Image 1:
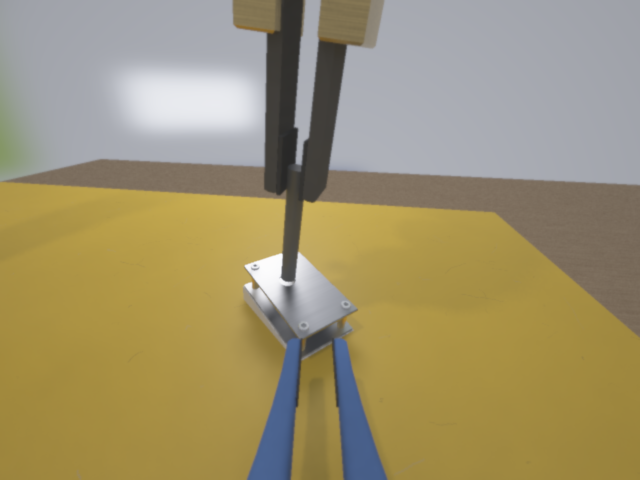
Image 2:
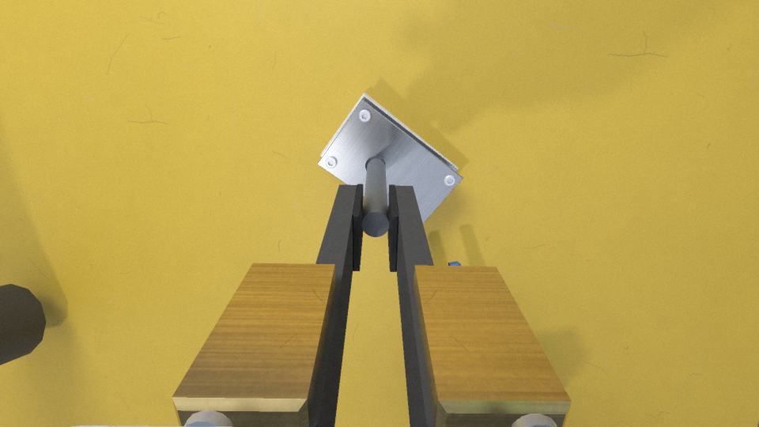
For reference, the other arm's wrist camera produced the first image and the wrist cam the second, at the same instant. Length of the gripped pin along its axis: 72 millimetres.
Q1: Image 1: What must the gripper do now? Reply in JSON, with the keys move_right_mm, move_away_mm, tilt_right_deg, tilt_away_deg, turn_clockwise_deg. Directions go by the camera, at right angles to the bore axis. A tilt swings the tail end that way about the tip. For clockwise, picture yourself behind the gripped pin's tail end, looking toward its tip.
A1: {"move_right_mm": -0.4, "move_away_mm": 0.2, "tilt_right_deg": 0, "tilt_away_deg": 0, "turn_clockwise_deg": 0}
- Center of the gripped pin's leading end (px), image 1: (288, 277)
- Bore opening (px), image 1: (287, 279)
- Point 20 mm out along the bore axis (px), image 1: (289, 254)
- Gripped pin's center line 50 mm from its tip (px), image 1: (294, 207)
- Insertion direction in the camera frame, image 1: [-0.12, 0.82, 0.57]
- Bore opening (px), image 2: (375, 166)
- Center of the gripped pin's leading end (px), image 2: (376, 167)
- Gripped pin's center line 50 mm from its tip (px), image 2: (375, 201)
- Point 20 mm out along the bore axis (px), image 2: (375, 177)
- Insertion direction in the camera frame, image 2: [0.00, -0.38, 0.92]
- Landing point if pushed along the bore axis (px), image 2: (376, 166)
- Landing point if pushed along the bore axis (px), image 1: (287, 279)
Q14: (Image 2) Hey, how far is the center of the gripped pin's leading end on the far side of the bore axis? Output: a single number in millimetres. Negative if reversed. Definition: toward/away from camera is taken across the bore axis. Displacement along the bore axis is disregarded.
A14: 0.0
